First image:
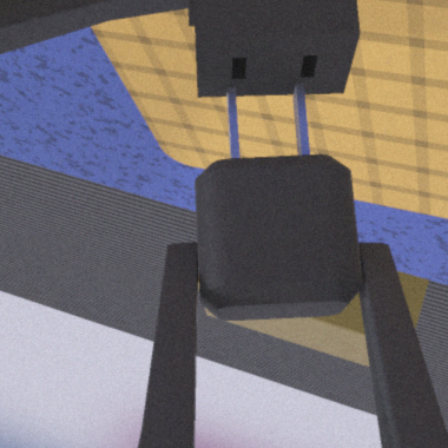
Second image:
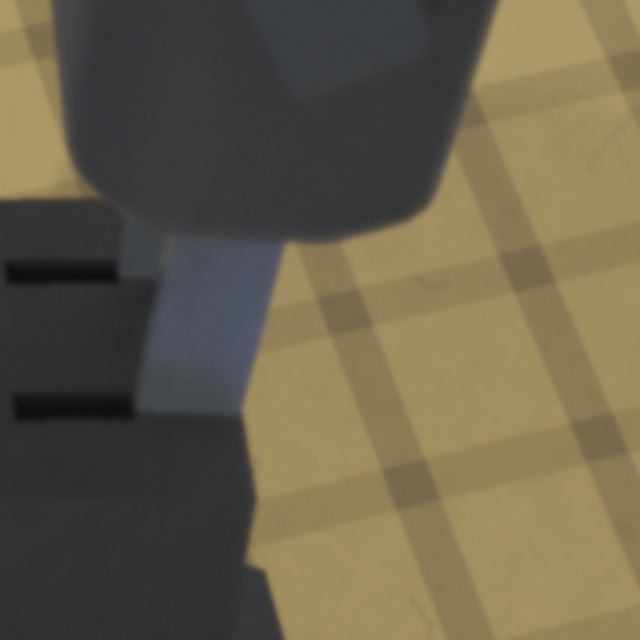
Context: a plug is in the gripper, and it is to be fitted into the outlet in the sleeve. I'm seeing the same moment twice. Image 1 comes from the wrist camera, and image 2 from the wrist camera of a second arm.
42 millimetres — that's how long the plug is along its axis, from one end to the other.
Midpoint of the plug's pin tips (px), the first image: (264, 90)
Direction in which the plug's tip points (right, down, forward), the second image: [-0.07, 0.68, 0.73]
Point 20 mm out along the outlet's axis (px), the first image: (279, 167)
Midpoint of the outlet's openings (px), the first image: (273, 67)
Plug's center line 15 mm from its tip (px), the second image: (221, 135)
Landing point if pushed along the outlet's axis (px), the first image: (264, 86)
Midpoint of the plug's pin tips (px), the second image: (175, 340)
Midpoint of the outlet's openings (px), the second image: (67, 336)
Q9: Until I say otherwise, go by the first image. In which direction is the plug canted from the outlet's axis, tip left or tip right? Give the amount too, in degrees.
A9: 1° left
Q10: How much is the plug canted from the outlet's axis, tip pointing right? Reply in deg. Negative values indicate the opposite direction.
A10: -1
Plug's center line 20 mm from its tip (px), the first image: (271, 190)
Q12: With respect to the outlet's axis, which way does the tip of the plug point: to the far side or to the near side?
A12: Near side
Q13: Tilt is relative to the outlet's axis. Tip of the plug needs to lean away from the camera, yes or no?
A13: Yes
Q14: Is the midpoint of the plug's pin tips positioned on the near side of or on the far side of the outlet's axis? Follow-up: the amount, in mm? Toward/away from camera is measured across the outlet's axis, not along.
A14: 6.4 mm to the far side
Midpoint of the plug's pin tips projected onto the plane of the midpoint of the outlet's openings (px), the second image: (174, 351)
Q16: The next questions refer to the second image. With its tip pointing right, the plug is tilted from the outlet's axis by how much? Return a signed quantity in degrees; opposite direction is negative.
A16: -4
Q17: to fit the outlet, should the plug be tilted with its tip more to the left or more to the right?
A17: right
